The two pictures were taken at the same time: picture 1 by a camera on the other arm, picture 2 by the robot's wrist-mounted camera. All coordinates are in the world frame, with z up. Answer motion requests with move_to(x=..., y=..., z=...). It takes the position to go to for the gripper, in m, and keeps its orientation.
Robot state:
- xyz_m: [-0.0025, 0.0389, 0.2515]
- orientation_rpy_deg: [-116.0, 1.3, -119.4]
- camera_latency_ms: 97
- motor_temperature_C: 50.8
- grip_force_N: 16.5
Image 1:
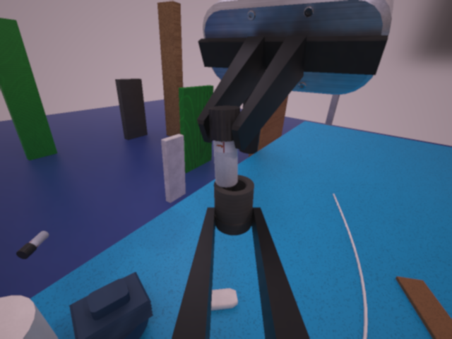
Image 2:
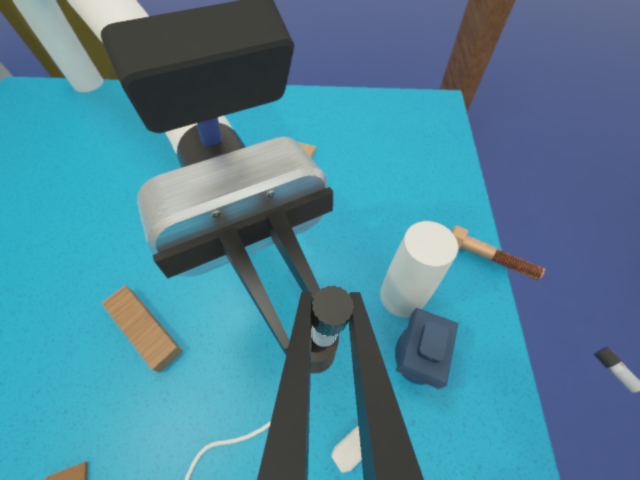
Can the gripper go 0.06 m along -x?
move_to(x=-0.0625, y=0.0389, z=0.2515)
